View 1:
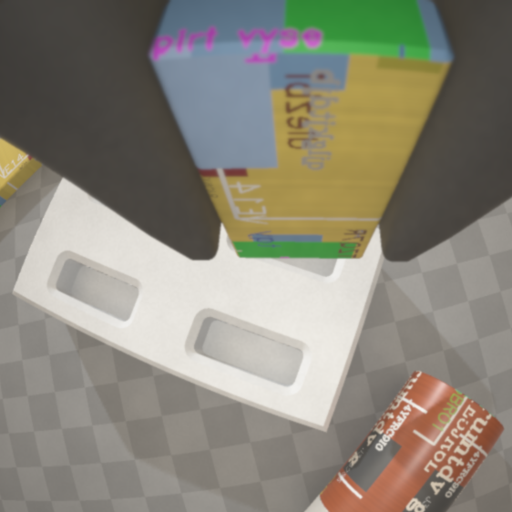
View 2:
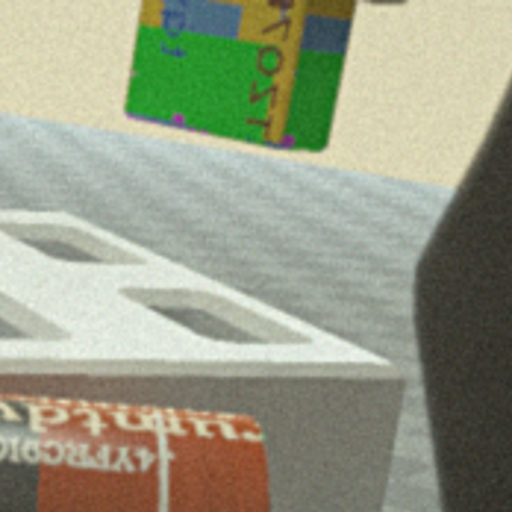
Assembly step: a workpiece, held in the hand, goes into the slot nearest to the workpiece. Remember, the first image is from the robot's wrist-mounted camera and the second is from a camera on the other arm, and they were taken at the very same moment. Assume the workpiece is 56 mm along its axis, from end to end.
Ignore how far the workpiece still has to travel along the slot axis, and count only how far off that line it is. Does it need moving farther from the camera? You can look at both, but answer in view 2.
Yes.
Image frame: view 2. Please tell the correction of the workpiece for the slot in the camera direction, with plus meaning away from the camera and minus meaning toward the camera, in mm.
+7 mm
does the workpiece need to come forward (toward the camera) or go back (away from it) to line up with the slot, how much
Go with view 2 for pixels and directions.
back, 7 mm
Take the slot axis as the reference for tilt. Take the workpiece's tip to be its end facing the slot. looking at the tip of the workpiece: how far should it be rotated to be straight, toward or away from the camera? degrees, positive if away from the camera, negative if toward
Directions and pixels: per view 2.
+2°
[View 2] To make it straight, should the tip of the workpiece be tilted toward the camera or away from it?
The tip should be tilted 2° away from the camera.
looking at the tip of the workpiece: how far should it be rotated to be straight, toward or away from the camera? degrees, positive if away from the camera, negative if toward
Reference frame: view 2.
+2°
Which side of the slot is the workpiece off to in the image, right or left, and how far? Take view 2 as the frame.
Left, 2 mm
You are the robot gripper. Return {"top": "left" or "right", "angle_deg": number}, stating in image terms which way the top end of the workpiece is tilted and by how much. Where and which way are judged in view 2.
{"top": "right", "angle_deg": 2}
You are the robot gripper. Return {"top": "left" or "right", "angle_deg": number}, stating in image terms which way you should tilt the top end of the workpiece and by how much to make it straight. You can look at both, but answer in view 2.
{"top": "left", "angle_deg": 2}
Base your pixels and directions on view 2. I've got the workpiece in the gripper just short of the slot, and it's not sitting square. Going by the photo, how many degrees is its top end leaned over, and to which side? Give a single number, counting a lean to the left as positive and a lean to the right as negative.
-2°
